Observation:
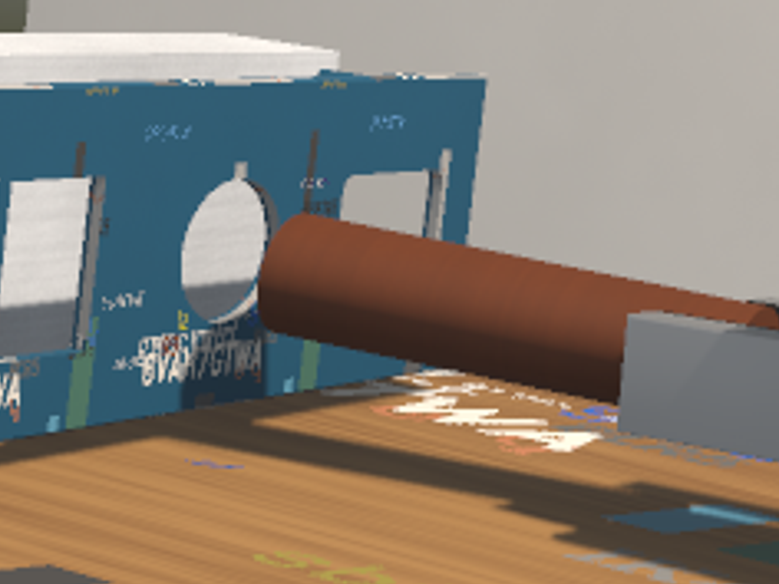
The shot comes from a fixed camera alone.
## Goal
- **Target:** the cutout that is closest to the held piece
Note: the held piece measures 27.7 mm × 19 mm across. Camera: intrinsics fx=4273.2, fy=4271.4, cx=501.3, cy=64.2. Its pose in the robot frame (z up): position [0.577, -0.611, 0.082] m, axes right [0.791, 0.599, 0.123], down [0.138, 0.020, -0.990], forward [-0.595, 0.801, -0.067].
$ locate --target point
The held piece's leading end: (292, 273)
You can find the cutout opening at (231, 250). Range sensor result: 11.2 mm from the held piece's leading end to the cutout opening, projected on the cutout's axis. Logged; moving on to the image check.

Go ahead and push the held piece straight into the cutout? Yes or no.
No. Tilt the held piece's tail end 6° to the near side, pivoting on its tip. Move the held piece 1.8 mm toward the top of the picture. Then slide it straight in.
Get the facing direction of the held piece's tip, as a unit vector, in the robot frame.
[-0.95, -0.31, 0.04]
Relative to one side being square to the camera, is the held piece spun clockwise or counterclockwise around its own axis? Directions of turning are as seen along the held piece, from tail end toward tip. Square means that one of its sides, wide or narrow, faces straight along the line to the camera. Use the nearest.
Counterclockwise
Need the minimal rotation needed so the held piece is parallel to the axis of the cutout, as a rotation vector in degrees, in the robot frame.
[0, -2, -6]
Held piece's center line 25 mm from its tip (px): (441, 304)
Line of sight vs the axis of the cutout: 62°
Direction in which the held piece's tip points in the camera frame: [-0.93, -0.17, 0.32]
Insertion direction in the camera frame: [-0.90, -0.14, 0.42]
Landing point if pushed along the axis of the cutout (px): (229, 261)
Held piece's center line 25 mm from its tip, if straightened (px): (435, 299)
